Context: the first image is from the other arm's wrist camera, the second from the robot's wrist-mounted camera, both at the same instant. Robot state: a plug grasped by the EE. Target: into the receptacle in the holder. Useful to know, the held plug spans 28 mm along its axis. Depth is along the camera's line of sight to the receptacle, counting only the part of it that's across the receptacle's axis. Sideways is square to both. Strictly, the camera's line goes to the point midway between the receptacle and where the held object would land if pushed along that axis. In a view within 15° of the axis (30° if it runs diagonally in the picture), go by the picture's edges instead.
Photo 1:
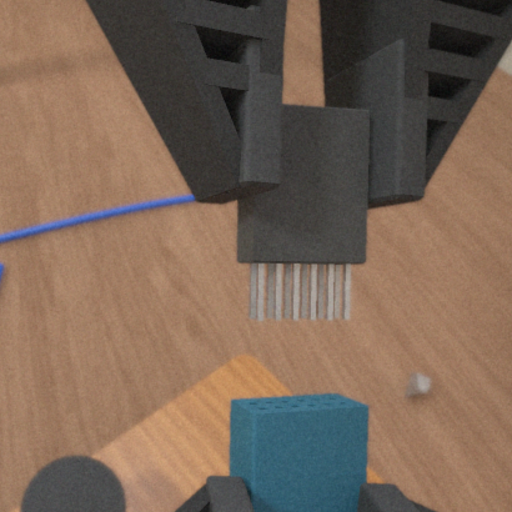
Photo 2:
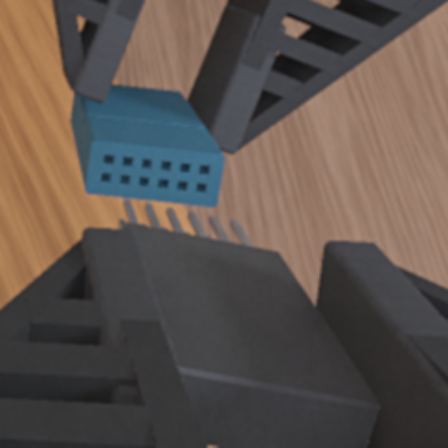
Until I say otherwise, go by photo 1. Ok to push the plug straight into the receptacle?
No. Turn the plug 5° counterclockwise, as seen from its rear end. Then slide it straight in.
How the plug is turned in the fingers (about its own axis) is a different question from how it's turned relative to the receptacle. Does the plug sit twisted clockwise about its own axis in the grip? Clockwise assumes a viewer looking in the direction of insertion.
Yes
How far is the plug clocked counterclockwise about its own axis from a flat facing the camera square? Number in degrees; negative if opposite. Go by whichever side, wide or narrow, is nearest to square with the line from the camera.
27
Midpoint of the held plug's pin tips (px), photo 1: (298,319)
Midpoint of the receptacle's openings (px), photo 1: (298,402)
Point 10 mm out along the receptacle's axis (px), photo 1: (300,331)
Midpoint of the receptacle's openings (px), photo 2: (154,174)
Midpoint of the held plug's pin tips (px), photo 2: (177,222)
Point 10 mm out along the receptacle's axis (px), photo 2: (172,214)
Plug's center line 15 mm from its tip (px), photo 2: (215,307)
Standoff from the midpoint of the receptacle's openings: 11.7 mm
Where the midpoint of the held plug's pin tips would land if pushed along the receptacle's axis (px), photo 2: (156,175)
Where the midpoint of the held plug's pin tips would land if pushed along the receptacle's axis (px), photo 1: (296,402)
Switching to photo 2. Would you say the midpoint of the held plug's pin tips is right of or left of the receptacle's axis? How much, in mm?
0.2 mm right
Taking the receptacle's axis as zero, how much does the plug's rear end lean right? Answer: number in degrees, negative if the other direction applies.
0
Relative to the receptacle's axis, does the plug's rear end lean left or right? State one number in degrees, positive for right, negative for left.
0
